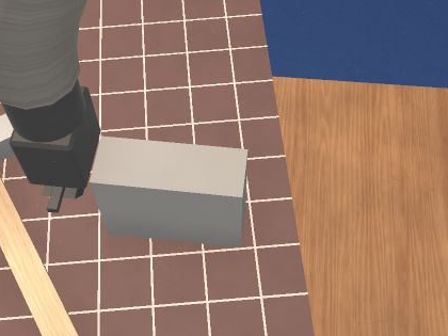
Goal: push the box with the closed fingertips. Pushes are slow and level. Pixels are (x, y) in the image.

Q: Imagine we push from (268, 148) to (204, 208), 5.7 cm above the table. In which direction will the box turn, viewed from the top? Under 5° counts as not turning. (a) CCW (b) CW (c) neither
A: b
